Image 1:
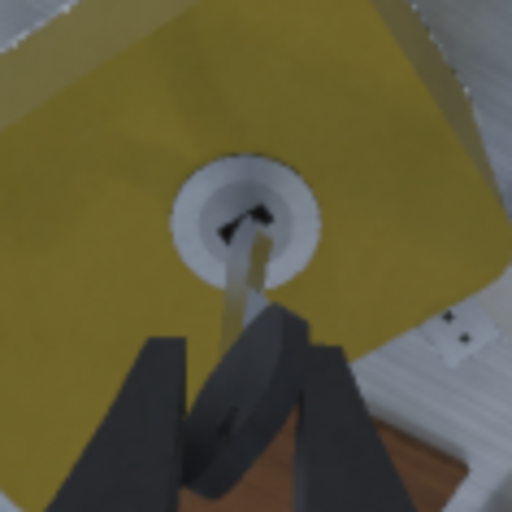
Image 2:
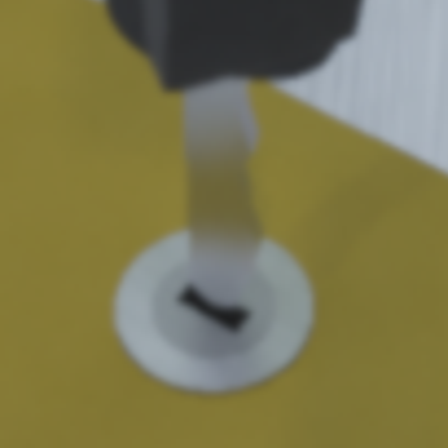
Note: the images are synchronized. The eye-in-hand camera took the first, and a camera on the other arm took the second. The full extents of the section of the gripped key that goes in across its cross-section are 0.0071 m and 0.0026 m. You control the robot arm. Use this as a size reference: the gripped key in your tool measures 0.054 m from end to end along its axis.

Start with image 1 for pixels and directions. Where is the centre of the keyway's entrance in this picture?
[245, 225]

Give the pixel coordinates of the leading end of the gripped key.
[250, 225]

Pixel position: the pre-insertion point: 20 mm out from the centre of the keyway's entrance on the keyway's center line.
[242, 294]

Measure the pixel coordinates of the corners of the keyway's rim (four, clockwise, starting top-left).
[215, 230], [263, 201], [276, 220], [228, 248]

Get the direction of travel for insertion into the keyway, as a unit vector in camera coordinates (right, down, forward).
[0.03, -0.42, 0.91]

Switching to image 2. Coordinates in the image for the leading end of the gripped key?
[226, 295]

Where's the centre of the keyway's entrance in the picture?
[213, 306]

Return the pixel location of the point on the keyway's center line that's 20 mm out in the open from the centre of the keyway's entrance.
[212, 181]

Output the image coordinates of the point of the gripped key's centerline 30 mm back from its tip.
[226, 91]

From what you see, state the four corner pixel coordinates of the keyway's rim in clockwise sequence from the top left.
[192, 279], [253, 312], [236, 334], [174, 300]

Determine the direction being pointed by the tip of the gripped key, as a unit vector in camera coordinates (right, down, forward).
[0.07, 0.49, 0.87]

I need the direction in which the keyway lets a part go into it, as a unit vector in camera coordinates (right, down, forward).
[0.07, 0.49, 0.87]

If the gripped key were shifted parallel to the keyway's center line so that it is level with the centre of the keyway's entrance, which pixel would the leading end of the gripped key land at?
[226, 308]

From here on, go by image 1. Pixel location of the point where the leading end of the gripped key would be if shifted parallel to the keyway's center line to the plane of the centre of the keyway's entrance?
[251, 218]

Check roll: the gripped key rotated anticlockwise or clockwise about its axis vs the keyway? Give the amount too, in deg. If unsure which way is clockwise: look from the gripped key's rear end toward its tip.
Anticlockwise, 22°

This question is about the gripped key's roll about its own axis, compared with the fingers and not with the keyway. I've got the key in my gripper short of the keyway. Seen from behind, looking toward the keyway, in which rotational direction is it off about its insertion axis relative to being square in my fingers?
Clockwise

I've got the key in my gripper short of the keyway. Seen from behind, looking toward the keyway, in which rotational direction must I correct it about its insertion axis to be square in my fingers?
Counter-clockwise

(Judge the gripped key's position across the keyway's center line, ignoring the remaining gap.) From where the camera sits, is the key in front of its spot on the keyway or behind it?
in front
